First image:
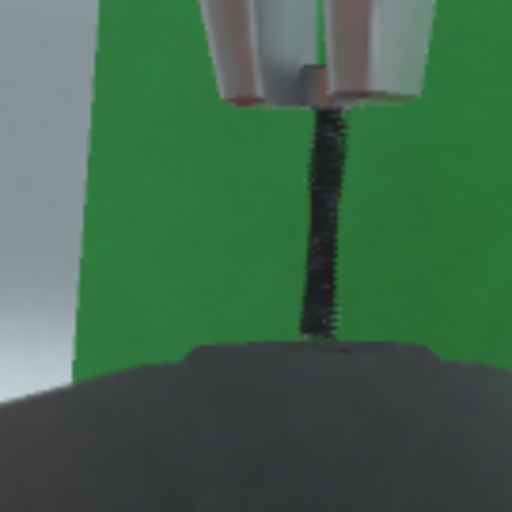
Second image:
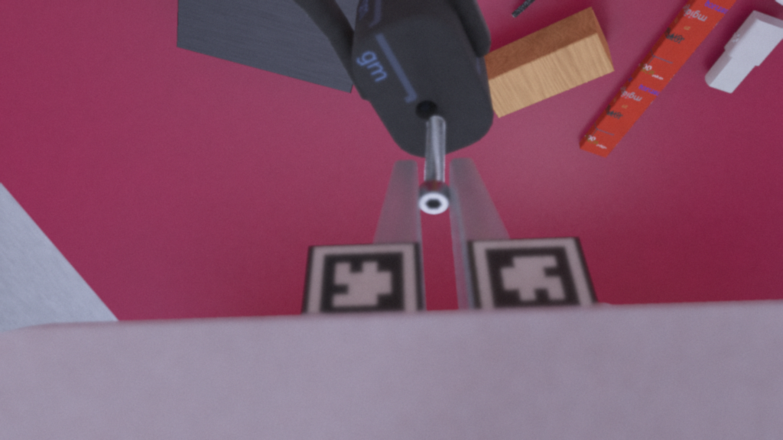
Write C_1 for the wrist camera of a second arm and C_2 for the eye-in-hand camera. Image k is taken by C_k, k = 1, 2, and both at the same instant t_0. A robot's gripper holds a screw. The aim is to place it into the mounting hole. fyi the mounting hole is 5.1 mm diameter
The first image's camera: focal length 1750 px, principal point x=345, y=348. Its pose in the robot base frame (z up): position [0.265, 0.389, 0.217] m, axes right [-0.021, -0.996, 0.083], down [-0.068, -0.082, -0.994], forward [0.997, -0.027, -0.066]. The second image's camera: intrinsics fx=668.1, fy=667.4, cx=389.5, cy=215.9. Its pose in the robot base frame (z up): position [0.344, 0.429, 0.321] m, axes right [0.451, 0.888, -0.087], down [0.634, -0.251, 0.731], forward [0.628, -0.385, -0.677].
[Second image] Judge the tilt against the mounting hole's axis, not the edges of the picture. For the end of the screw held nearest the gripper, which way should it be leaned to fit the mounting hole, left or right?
right

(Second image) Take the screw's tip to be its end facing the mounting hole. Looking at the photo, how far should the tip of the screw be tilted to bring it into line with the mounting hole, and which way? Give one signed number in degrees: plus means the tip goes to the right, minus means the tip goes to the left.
-3°

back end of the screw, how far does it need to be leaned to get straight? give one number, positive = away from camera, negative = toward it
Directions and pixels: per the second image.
-2°

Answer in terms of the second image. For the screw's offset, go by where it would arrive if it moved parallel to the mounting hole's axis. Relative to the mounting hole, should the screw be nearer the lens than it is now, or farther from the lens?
Nearer

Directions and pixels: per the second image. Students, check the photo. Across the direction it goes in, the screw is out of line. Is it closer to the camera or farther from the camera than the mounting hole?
Farther
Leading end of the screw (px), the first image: x=316, y=337
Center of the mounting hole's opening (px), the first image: x=324, y=351
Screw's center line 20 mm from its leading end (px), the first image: x=329, y=120
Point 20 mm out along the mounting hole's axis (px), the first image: x=323, y=129
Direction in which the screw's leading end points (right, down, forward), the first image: [-0.06, 1.00, 0.07]
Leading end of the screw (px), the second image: x=436, y=122
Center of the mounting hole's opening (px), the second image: x=426, y=110
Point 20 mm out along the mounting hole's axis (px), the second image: x=429, y=170
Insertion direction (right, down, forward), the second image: [0.01, -0.70, 0.71]
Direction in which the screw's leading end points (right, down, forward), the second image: [0.07, -0.72, 0.69]
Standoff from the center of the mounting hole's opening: 1.0 mm
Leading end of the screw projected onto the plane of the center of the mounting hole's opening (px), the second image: x=435, y=119
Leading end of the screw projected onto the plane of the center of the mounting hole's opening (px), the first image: x=316, y=348
